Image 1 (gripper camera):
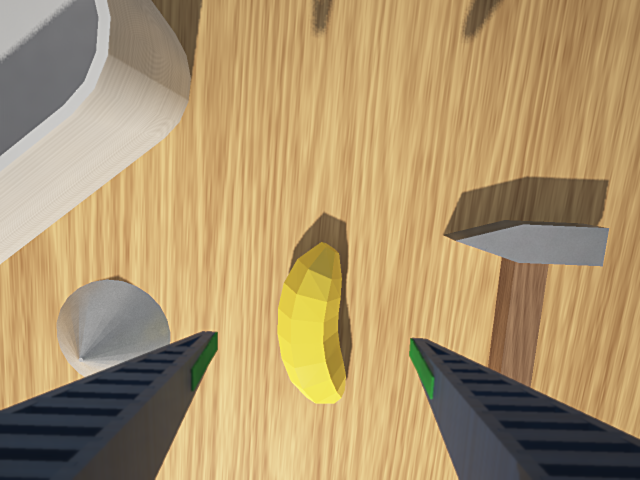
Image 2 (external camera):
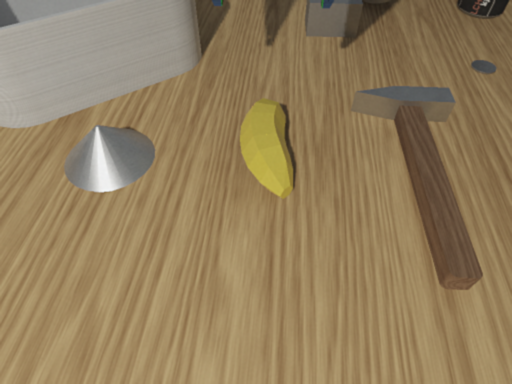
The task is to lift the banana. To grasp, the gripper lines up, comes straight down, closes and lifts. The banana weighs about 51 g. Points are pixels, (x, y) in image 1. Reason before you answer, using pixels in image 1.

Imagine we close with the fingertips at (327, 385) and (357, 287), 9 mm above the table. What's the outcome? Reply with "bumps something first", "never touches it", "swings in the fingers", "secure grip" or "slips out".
Way in: a finger hits the banana at (322, 398).
Answer: bumps something first
